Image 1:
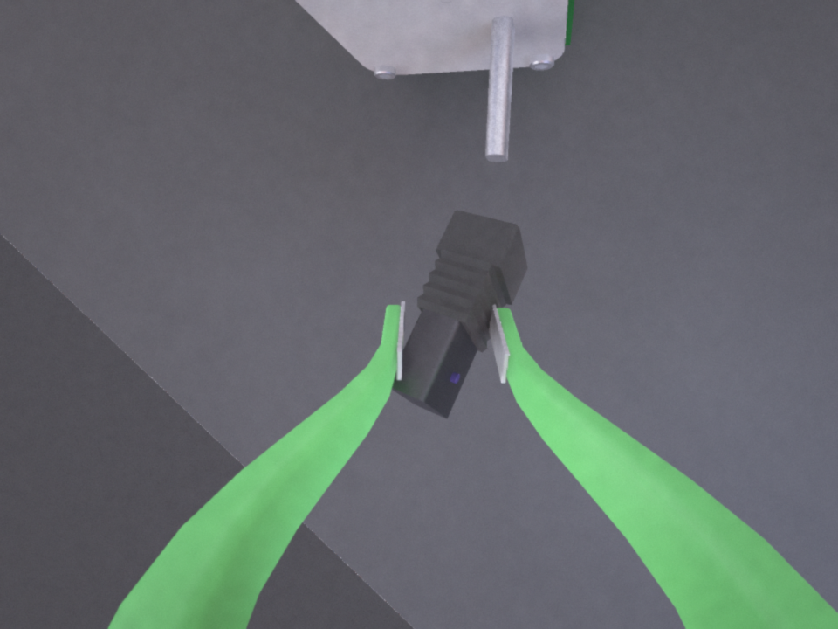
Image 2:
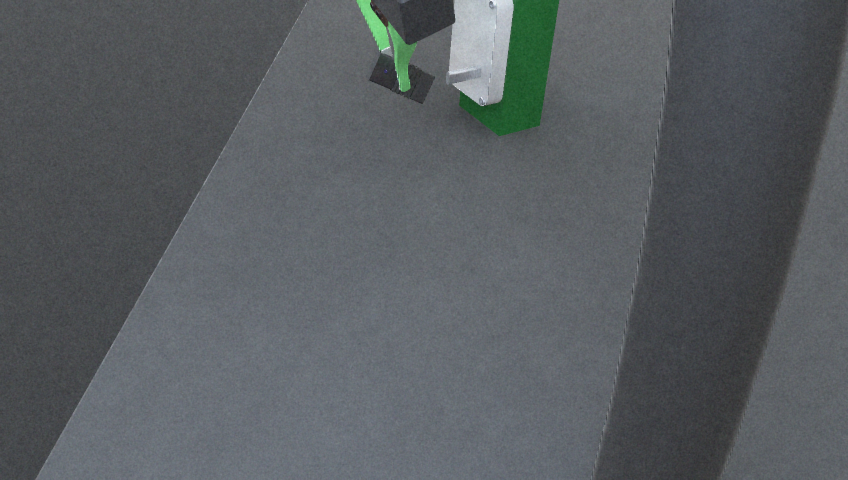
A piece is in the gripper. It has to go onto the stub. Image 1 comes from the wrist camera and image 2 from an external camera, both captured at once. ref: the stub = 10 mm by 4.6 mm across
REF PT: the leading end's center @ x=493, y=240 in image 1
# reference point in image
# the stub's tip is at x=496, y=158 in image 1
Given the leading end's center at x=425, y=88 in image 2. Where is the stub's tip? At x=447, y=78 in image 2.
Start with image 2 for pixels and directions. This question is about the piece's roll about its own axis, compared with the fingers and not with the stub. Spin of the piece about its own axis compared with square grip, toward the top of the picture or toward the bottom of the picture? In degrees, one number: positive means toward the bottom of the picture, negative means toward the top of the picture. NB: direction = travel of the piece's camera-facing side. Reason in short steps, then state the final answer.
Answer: Across its leading end, its midline runs from x=419, y=101 to x=431, y=74
Square in the fingers, that would run from x=417, y=99 to x=433, y=76
So it's rolled about 20° toward the top of the picture
Answer: -20

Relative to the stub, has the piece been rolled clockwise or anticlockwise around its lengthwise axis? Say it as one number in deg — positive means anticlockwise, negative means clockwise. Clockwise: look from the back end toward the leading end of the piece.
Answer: 9

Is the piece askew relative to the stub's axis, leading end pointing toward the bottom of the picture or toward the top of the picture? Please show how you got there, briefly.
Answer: Leading end at x=425, y=88
30 mm back along its center line: x=390, y=72
If it were straight, that would be at x=389, y=95
The difference has a component of 22.7 px toward the top of the picture
At about 1.42 px/mm, that's 22.7 / 1.42 = 16.0 mm
Its back end leans asin(16.0 / 30) = 32° that way, so its leading end points toward the bottom of the picture
Answer: down
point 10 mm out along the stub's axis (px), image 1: x=494, y=202
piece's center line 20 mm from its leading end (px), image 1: x=460, y=311
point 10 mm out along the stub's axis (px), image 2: x=436, y=80
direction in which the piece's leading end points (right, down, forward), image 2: [0.84, 0.29, 0.46]
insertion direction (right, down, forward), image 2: [0.85, -0.27, 0.46]
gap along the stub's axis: 18.9 mm
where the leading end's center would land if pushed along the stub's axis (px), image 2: x=447, y=83
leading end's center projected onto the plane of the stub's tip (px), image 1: x=497, y=161
